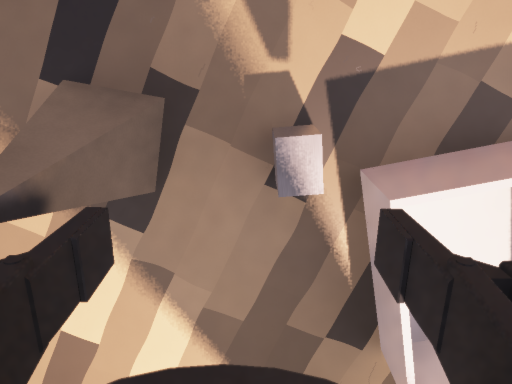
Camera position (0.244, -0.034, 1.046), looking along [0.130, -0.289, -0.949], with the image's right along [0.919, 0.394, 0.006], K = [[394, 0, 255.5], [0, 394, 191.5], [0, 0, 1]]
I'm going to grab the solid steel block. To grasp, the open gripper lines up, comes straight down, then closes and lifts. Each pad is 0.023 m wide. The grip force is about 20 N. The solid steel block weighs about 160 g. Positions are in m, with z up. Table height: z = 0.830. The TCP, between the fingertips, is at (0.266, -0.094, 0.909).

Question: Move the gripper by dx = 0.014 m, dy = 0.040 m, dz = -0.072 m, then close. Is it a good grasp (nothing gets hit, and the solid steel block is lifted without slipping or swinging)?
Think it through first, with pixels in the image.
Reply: Open fingertips: (205, 124) and (396, 125)
Their height above the table: 0.007 m
Way in: clear.
The fingers overlap it by 0.023 m from their tips.
Width at the pads: 0.022 m
Once gripped, the pads press on it head-on.
Weight: about 160 g
Center of mass: (296, 159), 0.012 m horizontally from the middle of where it's gripped
The pads can hold that.
Answer: Yes

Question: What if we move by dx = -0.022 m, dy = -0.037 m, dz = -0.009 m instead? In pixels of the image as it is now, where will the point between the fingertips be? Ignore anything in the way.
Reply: (163, 282)

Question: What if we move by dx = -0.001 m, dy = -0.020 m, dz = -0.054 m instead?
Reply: (229, 224)

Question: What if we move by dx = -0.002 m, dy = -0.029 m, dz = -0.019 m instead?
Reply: (217, 271)

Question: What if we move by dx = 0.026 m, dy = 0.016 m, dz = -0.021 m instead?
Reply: (315, 206)

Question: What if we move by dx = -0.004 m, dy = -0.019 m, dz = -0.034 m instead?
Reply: (221, 236)

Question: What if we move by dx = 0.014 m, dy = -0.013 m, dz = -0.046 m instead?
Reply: (262, 228)

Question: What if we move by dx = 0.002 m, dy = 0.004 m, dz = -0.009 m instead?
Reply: (252, 220)

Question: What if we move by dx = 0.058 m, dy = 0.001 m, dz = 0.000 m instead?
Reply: (380, 285)
